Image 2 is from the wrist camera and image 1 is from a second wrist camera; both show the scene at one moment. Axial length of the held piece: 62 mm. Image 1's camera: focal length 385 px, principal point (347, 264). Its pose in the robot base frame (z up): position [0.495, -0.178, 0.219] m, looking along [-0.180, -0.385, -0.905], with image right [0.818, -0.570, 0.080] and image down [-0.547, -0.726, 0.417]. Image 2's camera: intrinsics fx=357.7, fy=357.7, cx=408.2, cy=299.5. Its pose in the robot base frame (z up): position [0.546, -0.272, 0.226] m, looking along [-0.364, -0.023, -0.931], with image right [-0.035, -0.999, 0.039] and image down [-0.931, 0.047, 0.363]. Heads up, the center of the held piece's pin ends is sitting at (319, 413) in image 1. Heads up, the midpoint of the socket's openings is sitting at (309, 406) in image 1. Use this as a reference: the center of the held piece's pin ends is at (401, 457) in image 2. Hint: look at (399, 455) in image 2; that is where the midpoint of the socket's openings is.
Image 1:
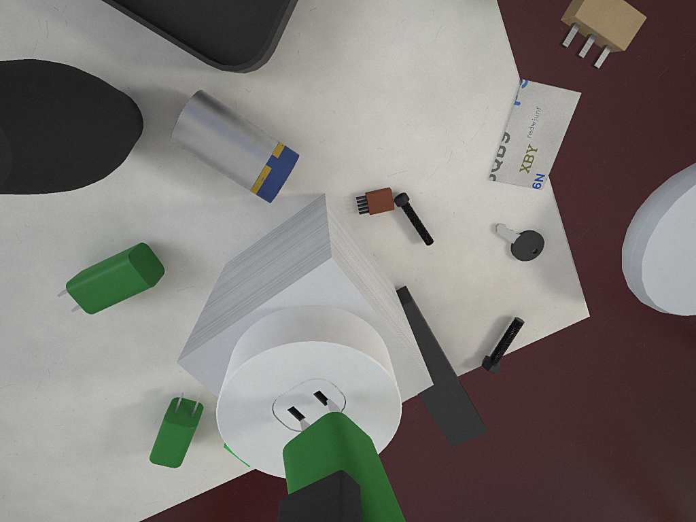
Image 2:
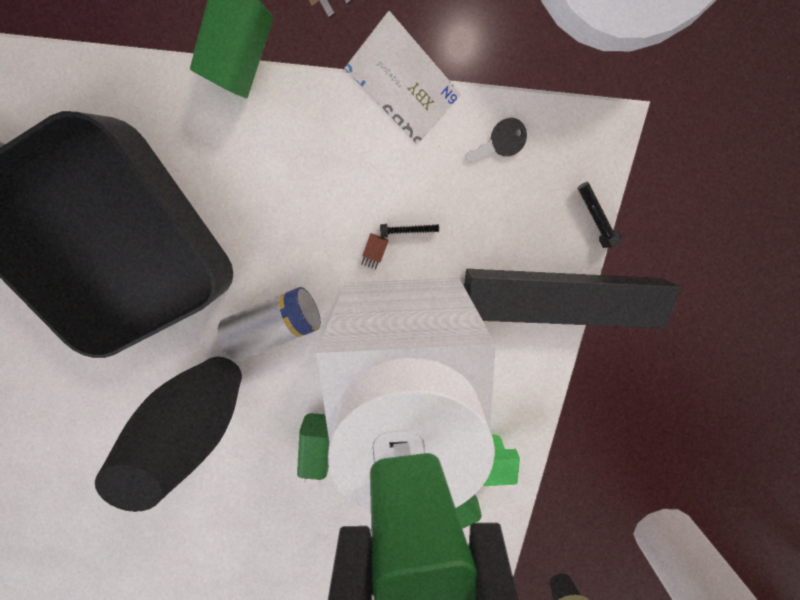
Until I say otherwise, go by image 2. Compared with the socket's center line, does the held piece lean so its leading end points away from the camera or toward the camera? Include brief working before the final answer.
If it were straight, the held piece would be seen about 45° from end-on
It's seen about 36° from end-on
Its tail end leans 45 - 36 = 9° toward the camera, so its leading end points away from the camera
Answer: away
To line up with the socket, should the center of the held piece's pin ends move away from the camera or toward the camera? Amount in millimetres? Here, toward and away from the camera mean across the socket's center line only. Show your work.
Image 2: leading end at (401, 457), socket at (399, 455)
Image 1: leading end at (319, 413), socket at (309, 406)
Let g be the gap along the axis, d the offset away from image 2's camera, and s the offset to the right in image 2
s ≈ 1.2 mm
In image 2 it looks 0.9 mm out along the axis: 0.7 g + 0.71 d = 0.9
In image 1 it looks 3.9 mm across the axis (right is positive): -0.81 d + 0.59 s = 3.9
Solving: g = 5.3 mm, d = -3.9 mm
Answer: away, 3.9 mm
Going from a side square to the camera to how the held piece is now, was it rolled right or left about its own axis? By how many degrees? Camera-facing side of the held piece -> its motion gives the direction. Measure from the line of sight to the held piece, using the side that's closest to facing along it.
right, 6 degrees
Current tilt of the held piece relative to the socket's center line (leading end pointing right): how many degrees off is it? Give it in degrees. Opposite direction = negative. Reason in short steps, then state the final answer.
Leading end at (401, 457)
50 mm back along its center line: (420, 566)
If it were straight, that would be at (405, 589)
The difference has a component of 15.3 px right
At about 3.45 px/mm, that's 15.3 / 3.45 = 4.4 mm
Its tail end leans asin(4.4 / 50) = 5° that way, so its leading end points left
Answer: -5
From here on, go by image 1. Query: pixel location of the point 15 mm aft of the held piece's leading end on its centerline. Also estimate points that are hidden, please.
(328, 444)
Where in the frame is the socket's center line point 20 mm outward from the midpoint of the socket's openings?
(308, 449)
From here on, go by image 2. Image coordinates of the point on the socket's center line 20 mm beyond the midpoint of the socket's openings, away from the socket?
(399, 495)
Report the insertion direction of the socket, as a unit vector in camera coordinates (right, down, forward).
[-0.04, -0.36, 0.93]
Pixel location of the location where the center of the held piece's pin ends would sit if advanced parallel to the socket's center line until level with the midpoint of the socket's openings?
(401, 448)
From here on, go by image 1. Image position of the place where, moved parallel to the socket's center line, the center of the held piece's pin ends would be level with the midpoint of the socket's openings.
(319, 403)
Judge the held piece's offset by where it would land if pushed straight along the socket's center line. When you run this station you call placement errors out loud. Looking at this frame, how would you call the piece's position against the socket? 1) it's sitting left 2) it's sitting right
2
